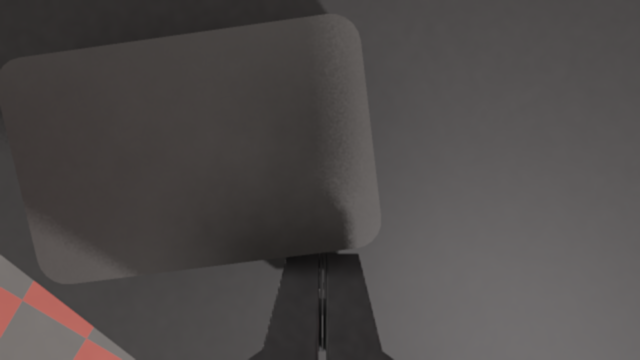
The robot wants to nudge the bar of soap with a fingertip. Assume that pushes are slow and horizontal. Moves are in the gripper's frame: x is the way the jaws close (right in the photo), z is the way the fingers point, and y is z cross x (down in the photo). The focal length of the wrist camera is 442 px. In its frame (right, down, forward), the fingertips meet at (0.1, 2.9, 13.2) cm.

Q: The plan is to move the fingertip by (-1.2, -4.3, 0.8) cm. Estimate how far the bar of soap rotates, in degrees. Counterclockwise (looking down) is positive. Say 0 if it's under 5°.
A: 29
